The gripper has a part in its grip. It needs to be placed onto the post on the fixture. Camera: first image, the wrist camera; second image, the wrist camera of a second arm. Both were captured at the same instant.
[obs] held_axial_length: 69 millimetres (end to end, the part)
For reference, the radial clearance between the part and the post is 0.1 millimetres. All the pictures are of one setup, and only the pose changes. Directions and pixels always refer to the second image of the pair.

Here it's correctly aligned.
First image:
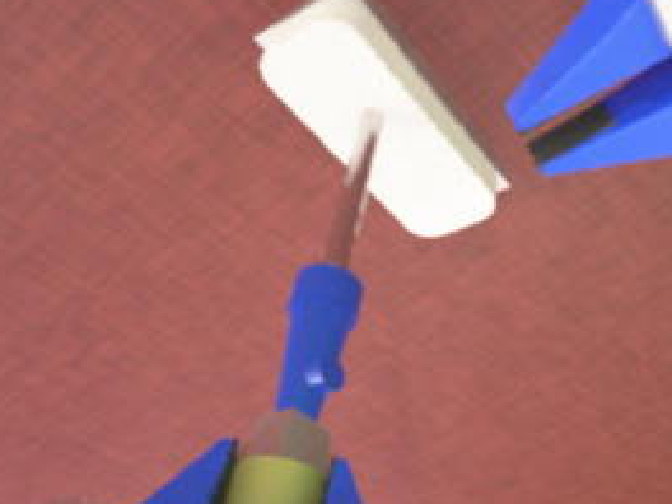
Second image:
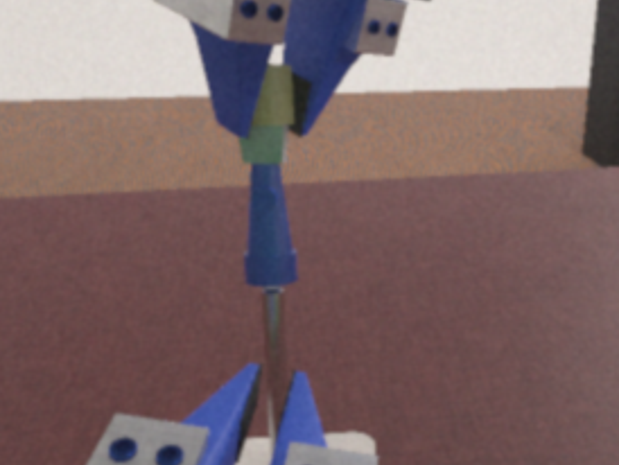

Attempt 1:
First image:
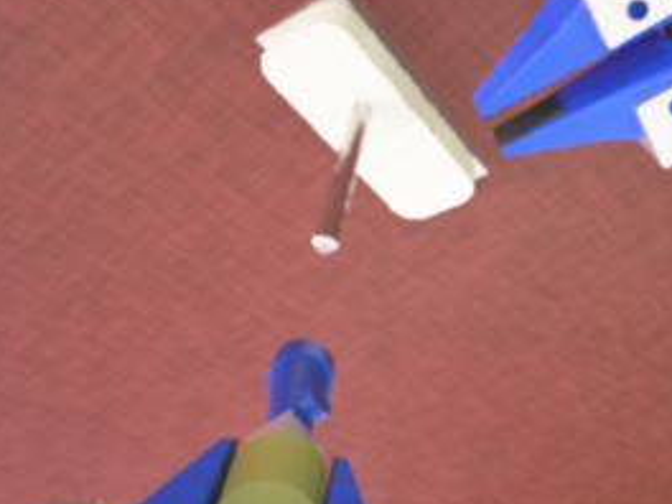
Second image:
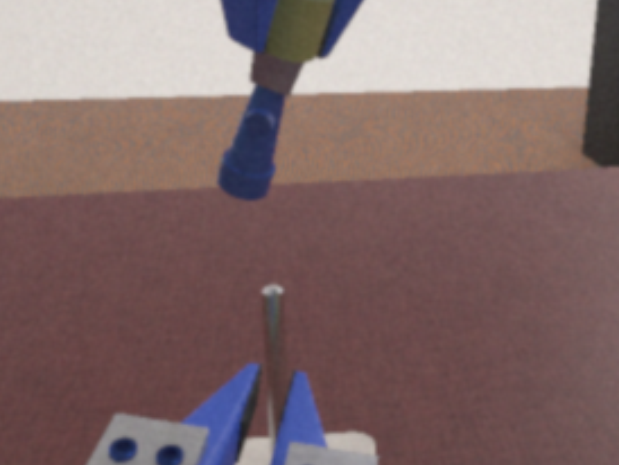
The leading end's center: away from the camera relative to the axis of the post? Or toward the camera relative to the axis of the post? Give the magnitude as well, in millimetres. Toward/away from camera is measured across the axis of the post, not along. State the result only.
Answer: away, 7 mm

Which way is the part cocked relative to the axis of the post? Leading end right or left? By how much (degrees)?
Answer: left, 16.0 deg

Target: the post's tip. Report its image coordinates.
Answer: (272, 287)

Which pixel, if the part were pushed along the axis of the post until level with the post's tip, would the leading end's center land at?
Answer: (248, 284)
